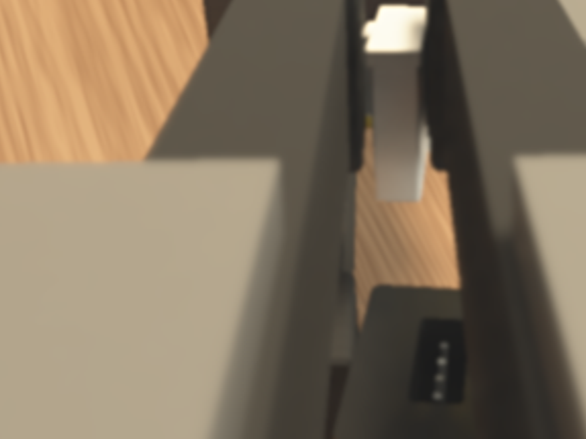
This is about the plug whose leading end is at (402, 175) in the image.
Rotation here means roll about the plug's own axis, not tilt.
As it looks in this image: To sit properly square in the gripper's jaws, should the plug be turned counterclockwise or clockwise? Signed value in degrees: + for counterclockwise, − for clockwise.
5
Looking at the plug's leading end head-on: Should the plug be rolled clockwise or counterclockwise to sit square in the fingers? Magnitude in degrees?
Clockwise, 5 degrees
